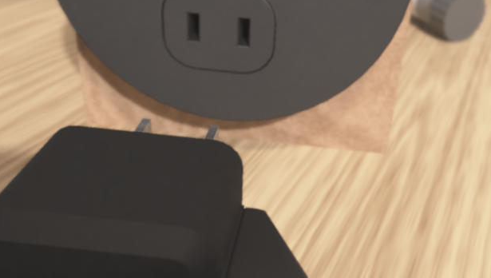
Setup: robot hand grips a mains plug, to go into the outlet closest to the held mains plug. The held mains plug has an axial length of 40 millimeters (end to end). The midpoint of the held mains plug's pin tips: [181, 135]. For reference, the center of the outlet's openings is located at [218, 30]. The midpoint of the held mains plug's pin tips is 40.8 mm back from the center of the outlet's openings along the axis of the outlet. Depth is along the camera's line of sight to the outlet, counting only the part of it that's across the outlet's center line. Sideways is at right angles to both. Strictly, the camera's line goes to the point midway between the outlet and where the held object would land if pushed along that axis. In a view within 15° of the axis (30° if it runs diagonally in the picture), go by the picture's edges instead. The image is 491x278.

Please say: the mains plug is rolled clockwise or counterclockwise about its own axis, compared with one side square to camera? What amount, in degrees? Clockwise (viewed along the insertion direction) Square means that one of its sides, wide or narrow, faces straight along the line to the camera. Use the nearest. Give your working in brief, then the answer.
Across its tip, its midline runs from [144, 131] to [219, 139]
Square to the camera, that would run from [146, 118] to [215, 151]
So it's rolled about 24° counterclockwise
Answer: 24° counterclockwise

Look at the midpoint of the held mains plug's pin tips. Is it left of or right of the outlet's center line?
right

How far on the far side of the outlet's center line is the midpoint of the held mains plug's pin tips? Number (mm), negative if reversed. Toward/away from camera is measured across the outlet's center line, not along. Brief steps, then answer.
Tip at [181, 135], outlet at [218, 30]
Gap along the axis ≈ 40.8 mm
Pushed straight in, it lands at [225, 51]
Its miss has a component of 14.5 px away from the camera
Scale that way ≈ 3.58 px/mm
Offset = 14.5 / 3.58 = 4.1 mm
Answer: +4.1

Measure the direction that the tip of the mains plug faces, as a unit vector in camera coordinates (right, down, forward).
[0.06, -0.45, 0.89]

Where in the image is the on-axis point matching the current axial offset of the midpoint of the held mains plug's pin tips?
[171, 109]

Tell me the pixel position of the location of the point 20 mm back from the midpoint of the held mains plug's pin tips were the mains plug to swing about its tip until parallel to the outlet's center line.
[146, 202]

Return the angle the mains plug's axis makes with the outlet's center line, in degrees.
0
